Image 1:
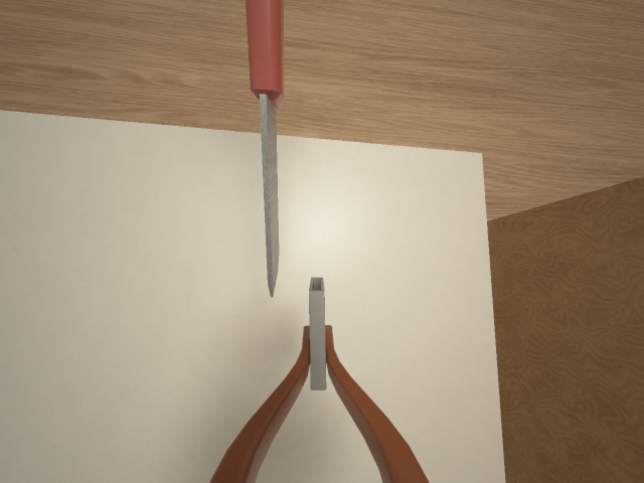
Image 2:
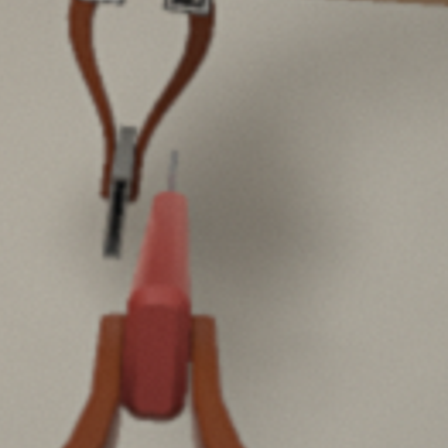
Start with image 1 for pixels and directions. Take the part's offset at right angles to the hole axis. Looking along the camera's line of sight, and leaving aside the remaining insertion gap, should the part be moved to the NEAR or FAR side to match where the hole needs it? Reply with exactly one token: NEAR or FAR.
FAR
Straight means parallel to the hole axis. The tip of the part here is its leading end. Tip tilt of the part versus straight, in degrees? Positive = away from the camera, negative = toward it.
+19°
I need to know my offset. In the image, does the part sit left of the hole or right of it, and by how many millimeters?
Left of it, 19.0 mm
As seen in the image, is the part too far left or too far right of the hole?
Too far left
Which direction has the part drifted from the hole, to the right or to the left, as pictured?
It has drifted to the left.
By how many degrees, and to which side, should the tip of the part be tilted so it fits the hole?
2° to the right
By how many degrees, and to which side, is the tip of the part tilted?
2° to the left
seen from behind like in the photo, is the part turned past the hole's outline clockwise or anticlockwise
anticlockwise
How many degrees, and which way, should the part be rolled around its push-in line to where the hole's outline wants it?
4° clockwise.
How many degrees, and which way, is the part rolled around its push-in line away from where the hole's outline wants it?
4° counterclockwise.
